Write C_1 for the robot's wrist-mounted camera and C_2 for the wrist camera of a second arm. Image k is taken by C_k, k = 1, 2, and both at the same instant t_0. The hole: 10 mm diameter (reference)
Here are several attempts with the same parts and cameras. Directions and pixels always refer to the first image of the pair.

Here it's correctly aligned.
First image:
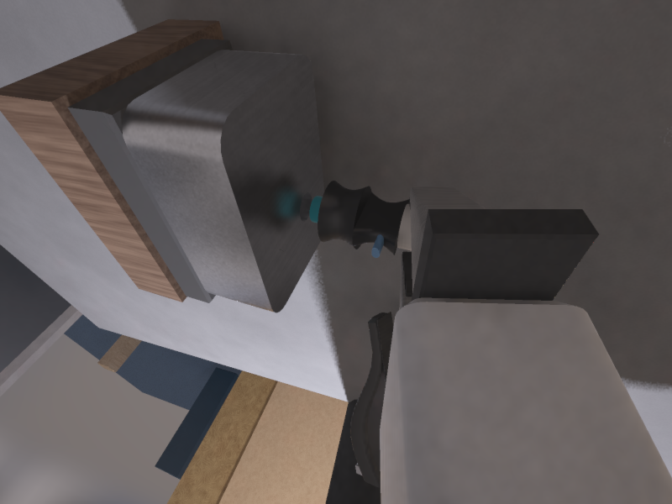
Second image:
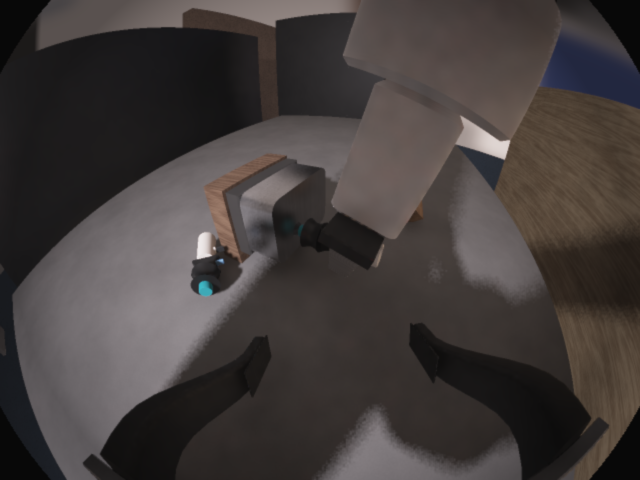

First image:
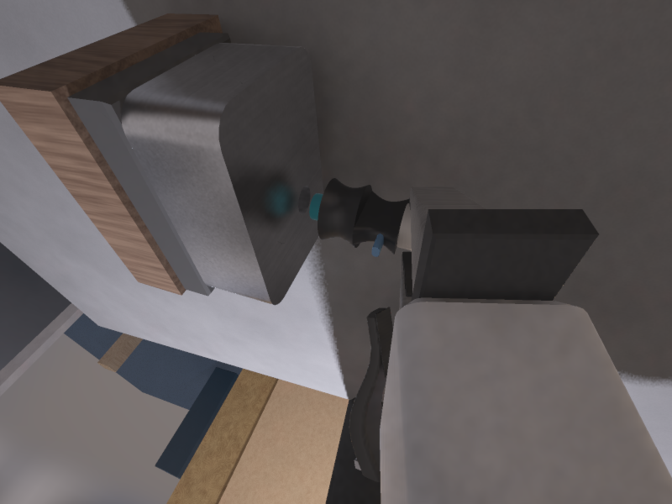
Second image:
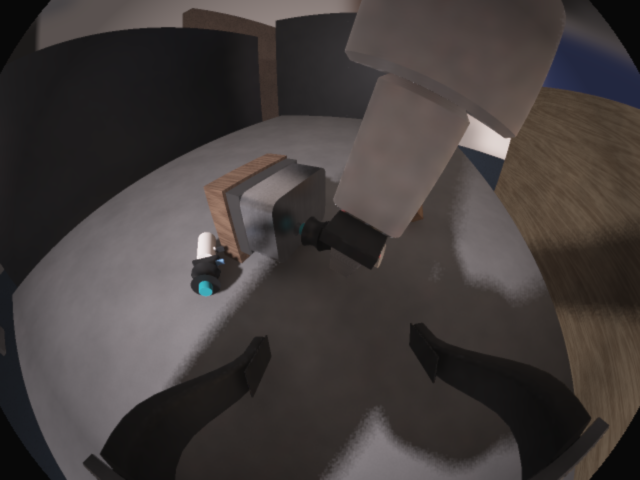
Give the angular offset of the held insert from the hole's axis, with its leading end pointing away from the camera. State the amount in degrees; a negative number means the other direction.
-1
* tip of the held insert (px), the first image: (314, 206)
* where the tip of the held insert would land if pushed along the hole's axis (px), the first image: (302, 203)
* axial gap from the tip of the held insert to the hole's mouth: 4.4 mm

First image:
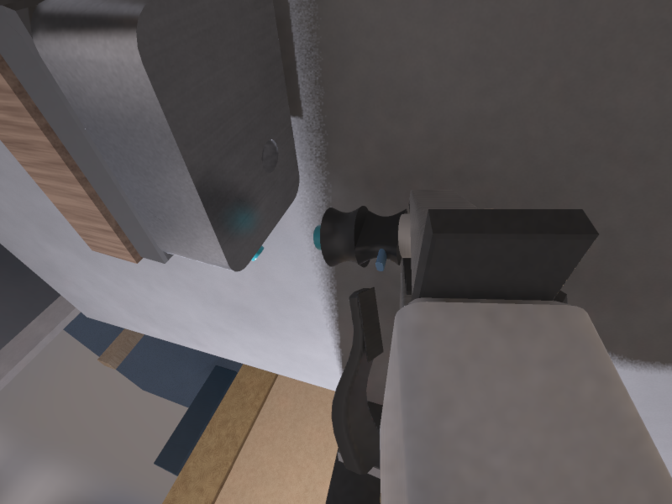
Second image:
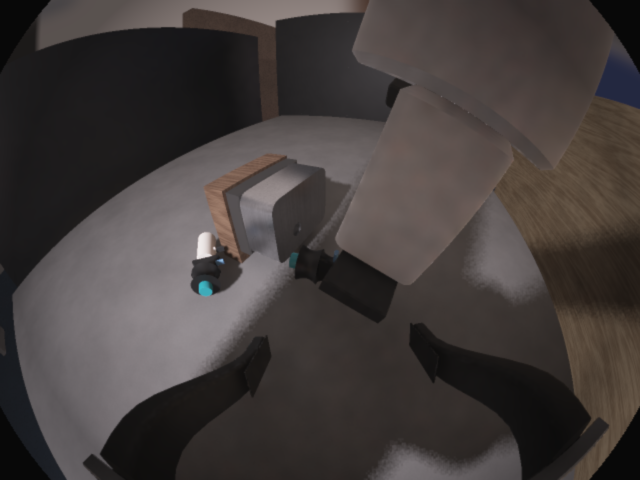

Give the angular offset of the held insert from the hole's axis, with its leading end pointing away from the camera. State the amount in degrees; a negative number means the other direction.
6
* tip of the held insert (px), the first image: (318, 237)
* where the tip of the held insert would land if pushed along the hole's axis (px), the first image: (283, 229)
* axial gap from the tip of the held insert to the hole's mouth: 14.1 mm
